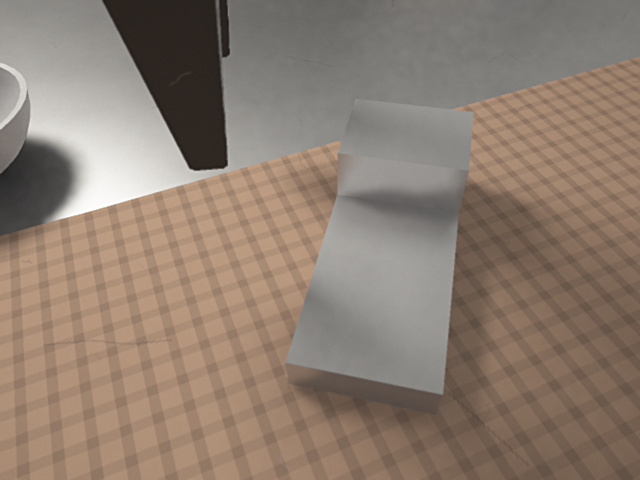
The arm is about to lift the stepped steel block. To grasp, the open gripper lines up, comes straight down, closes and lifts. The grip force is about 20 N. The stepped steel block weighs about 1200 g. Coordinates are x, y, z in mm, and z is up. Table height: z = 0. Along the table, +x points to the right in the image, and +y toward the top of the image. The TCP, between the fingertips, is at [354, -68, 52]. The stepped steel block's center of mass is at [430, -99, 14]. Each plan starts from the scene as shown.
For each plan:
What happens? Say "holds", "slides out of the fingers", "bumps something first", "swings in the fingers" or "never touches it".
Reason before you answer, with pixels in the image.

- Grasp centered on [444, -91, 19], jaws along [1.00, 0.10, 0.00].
Open fingertips: [335, 205] and [514, 190]
Their height above the table: 19 mm
Way in: clear.
The fingers overlap it by 20 mm from their tips.
They meet a corner or a slope.
That's too steep for friction to hold.
Answer: slides out of the fingers

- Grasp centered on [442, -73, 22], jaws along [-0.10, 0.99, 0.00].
Open fingertips: [399, 114] and [440, 228]
Their height above the table: 22 mm
Way in: clear.
The fingers overlap it by 17 mm from their tips.
Width at the pads: 49 mm
Once gripped, the pads press on it about 20° from head-on.
Weight: about 1200 g
Center of mass: [393, 219], 30 mm horizontally from the middle of where it's gripped
That's more twist than the pads can resist.
Answer: swings in the fingers
